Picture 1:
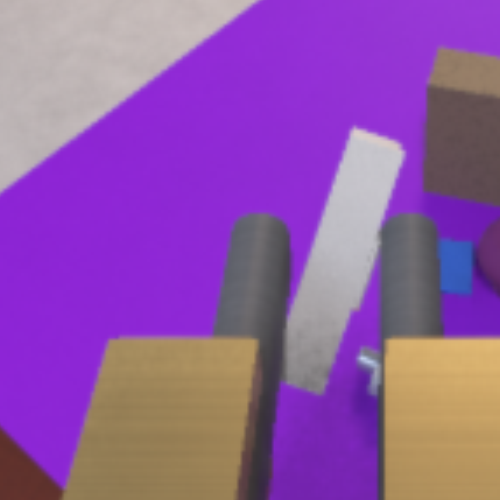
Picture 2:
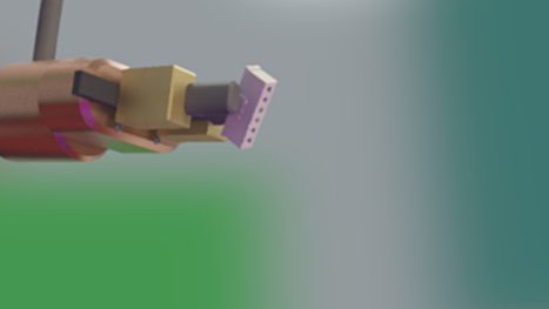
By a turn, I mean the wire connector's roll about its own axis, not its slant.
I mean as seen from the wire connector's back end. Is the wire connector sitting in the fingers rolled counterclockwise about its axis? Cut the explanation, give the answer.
No

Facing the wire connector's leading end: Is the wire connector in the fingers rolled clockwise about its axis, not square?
No

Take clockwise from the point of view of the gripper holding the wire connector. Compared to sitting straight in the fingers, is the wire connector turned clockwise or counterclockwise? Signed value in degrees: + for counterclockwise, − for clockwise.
-19
